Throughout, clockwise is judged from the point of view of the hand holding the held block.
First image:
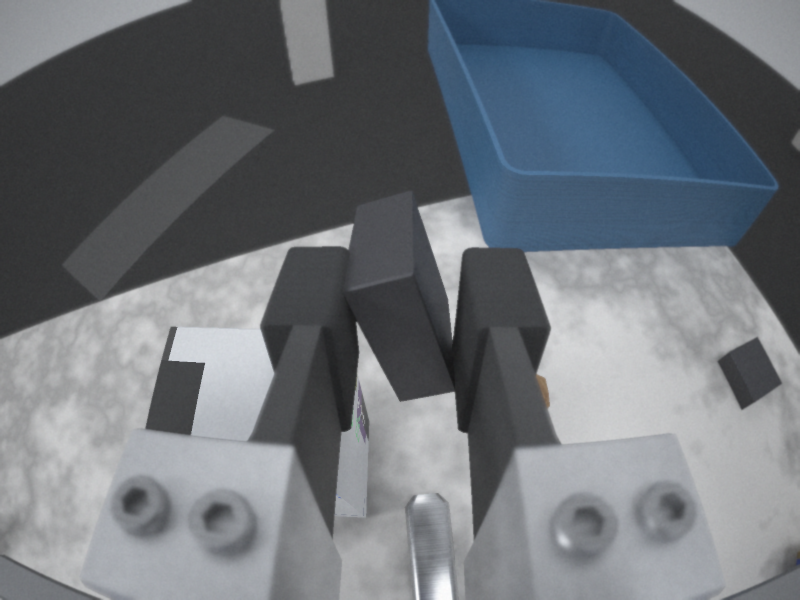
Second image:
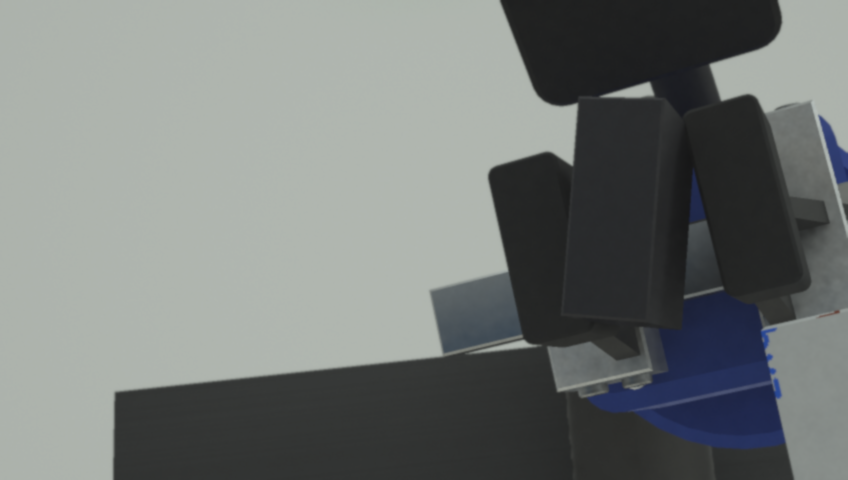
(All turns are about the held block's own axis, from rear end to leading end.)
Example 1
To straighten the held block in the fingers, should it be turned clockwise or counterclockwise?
Clockwise

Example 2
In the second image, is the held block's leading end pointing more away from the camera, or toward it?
Toward
